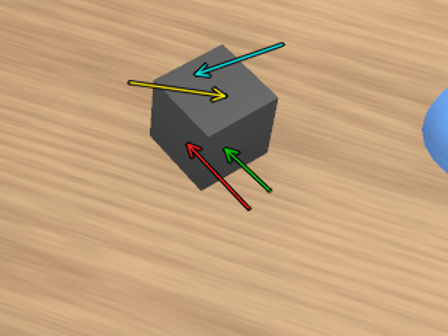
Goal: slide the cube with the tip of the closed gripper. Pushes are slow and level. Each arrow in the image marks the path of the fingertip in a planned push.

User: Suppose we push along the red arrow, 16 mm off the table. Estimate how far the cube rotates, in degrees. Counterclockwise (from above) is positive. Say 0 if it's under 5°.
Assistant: -32
